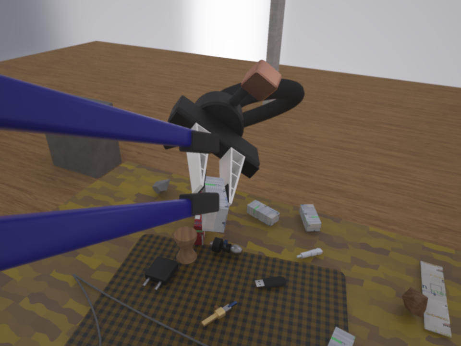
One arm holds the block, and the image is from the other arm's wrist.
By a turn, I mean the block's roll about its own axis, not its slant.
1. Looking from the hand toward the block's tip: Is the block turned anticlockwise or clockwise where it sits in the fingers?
clockwise
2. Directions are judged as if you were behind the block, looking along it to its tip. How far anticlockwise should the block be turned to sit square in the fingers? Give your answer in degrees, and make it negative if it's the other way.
27
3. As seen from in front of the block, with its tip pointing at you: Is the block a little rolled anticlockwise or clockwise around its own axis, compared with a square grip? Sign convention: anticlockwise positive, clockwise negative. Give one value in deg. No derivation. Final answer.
27
